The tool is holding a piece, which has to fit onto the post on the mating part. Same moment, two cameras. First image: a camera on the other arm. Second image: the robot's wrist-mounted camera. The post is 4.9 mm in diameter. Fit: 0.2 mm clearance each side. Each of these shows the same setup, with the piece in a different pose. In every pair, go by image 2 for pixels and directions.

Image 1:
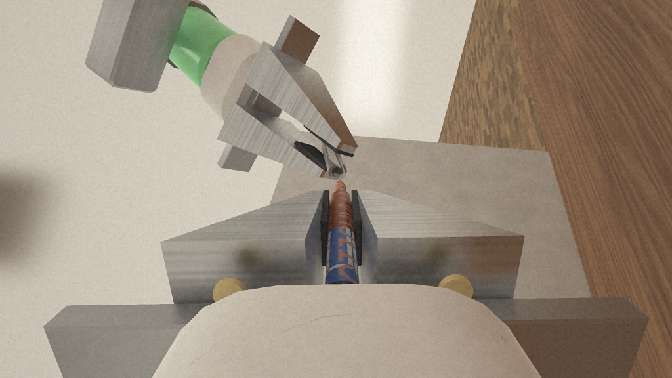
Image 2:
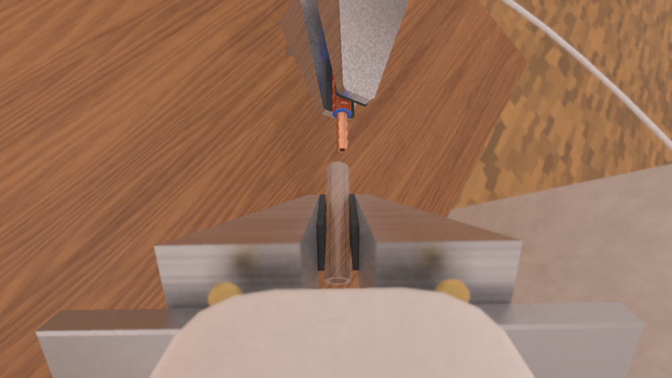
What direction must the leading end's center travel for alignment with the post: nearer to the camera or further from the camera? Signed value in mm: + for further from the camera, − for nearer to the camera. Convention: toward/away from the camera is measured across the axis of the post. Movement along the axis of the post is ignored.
2.4
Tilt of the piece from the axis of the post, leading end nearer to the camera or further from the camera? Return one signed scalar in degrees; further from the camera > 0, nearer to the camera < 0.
8
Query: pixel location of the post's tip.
[342, 150]
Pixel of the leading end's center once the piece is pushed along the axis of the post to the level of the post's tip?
[337, 147]

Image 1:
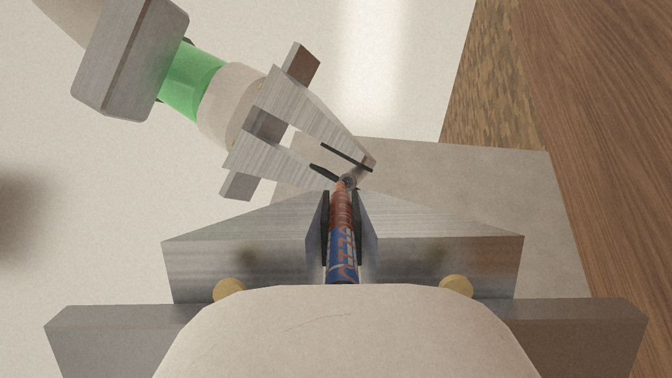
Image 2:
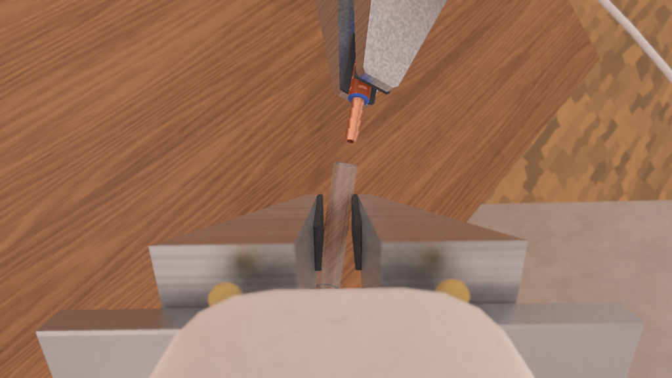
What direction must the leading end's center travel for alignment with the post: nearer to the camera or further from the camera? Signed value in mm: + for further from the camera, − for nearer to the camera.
-3.5
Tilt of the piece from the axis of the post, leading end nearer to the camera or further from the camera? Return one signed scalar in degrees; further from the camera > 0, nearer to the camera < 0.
-15
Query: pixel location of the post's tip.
[350, 141]
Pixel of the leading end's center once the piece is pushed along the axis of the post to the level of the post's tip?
[349, 145]

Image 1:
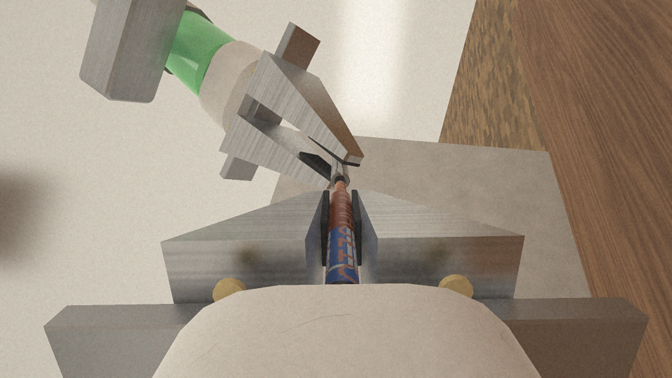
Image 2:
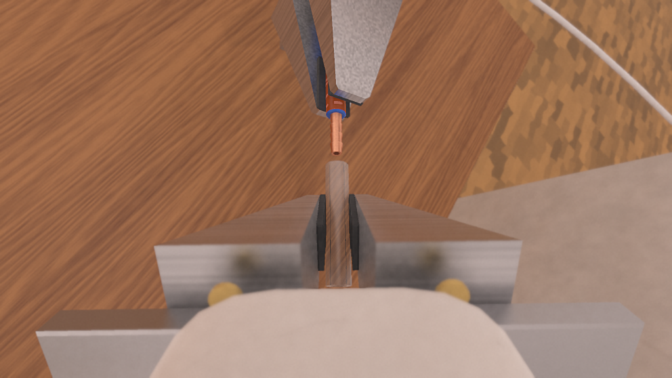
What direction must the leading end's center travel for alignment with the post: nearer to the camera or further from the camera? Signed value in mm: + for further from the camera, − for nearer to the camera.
0.0
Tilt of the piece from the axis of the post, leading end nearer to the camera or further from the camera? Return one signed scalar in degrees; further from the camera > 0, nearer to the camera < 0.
0
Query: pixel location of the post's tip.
[336, 153]
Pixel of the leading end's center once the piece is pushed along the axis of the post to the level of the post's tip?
[336, 153]

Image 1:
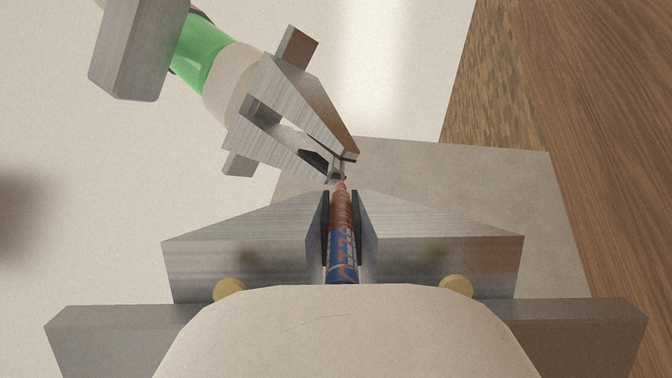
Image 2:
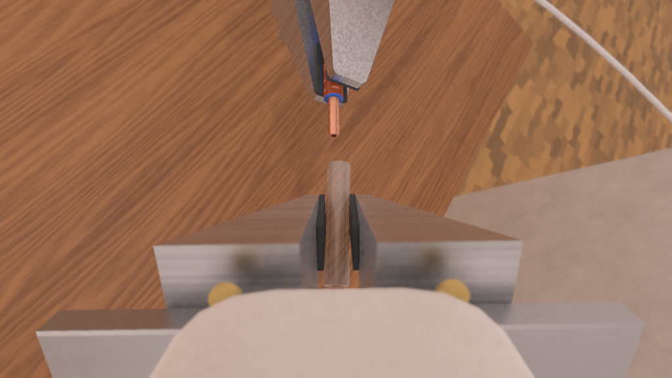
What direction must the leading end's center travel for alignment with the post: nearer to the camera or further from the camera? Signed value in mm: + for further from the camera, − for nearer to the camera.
1.1
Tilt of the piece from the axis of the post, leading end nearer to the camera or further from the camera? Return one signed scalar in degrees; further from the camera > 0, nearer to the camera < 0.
0
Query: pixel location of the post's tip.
[333, 135]
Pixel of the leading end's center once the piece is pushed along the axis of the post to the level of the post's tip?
[338, 134]

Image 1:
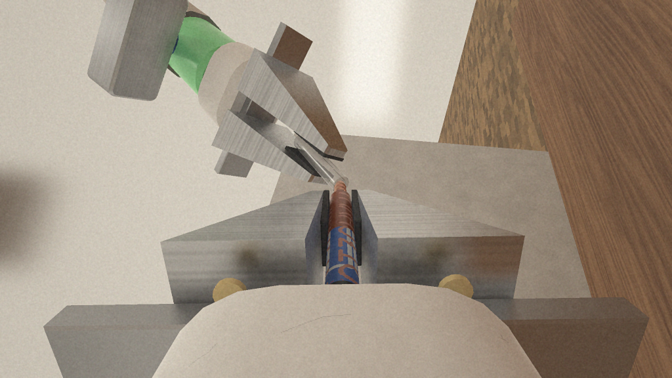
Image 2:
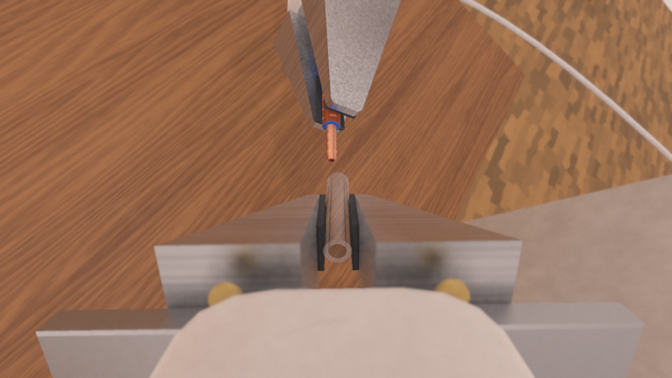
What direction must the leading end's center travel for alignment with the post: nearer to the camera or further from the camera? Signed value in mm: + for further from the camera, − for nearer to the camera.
-1.9
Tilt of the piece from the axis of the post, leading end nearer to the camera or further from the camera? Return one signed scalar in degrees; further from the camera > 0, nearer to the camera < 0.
35
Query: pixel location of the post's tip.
[331, 160]
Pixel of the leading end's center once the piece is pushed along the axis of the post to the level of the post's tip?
[337, 162]
